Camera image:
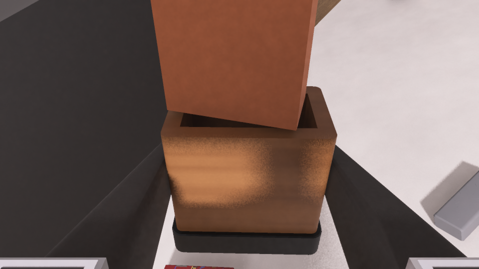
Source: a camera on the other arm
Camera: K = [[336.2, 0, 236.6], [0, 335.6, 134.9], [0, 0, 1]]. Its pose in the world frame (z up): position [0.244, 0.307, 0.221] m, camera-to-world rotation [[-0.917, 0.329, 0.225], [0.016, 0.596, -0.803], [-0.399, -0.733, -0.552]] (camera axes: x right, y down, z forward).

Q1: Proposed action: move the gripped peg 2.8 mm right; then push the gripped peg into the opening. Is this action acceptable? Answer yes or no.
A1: No. Twist the gripped peg 15° counterclockwise, as seen from its back end. Then make that move, and slide it straight in.
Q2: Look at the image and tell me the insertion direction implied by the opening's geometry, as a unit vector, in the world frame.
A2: [0.39, 0.00, -0.92]
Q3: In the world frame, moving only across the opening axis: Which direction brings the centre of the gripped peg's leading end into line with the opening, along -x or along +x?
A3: -x
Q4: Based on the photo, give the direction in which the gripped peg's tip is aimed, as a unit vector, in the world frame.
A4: [0.39, 0.00, -0.92]
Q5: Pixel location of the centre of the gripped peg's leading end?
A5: [238, 103]
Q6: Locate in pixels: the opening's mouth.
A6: [248, 108]
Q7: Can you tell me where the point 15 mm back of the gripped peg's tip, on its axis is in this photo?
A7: [238, 50]
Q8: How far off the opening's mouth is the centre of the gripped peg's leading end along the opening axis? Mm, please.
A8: 1.7 mm
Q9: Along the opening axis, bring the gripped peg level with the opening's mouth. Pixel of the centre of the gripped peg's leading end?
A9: [238, 108]
